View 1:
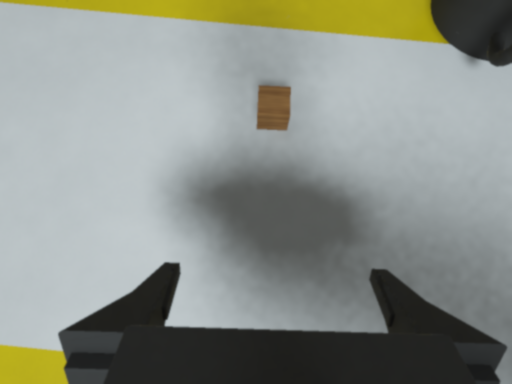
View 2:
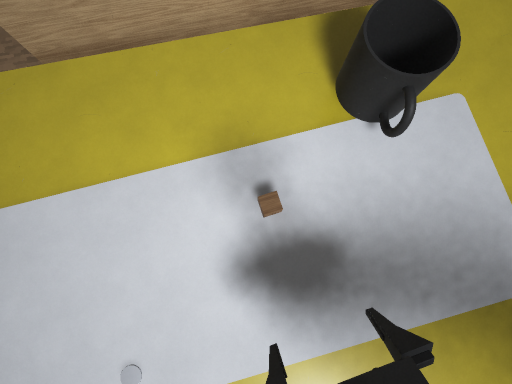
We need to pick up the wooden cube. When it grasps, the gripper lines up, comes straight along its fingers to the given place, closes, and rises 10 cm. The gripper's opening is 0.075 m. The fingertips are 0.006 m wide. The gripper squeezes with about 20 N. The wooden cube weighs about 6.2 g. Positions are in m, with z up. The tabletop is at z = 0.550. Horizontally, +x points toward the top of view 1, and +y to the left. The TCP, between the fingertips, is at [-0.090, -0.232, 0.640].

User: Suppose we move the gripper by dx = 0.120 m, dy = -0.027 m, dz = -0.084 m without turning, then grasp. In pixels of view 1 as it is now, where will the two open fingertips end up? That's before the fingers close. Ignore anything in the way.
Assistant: [250, 106] and [355, 110]

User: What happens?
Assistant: It's held firmly, and lifts cleanly.
